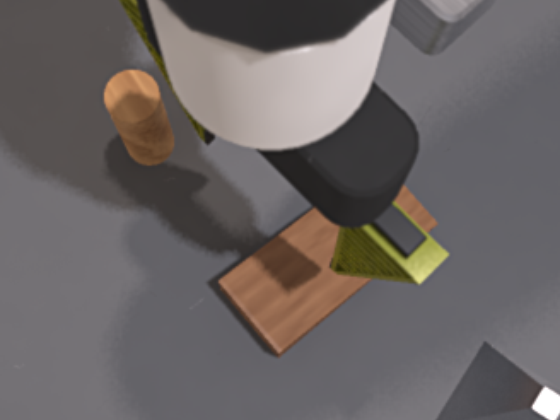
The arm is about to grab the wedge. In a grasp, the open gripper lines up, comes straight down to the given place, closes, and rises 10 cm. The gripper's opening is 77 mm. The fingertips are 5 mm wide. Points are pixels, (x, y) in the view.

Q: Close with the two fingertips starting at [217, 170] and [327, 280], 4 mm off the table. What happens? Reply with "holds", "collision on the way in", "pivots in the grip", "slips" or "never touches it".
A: collision on the way in
